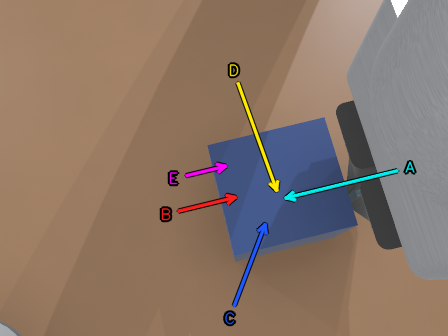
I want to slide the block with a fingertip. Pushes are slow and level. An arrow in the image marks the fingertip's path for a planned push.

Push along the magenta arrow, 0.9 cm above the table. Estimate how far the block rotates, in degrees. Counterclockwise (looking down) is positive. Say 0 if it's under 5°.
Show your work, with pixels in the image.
The push goes from (186, 175) to (225, 166).
In the image, it goes mostly right.
The center of mass is at (276, 195). Projected to the push's height, it's at (273, 201).
The push's line passes above the center of mass.
Pushing right, above the center of mass, turns it clockwise.
Answer: -12
